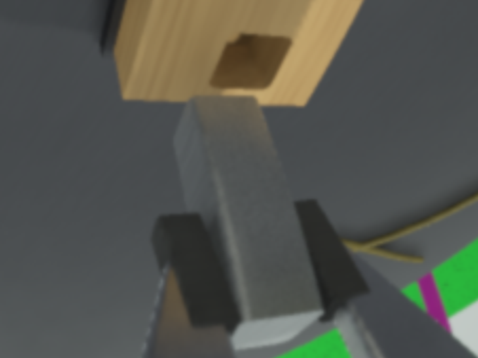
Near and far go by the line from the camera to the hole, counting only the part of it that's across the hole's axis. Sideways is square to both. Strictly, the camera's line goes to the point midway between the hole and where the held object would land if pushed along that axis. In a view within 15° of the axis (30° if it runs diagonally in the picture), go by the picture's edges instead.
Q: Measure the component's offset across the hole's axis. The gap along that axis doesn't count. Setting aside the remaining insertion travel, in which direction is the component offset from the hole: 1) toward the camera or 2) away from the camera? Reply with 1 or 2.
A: 2

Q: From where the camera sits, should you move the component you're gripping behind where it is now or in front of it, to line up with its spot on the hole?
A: In front

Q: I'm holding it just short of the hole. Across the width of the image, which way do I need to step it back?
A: To the right.

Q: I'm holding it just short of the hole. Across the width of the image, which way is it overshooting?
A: To the left.

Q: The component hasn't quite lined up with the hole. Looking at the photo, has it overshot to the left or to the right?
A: It has overshot to the left.
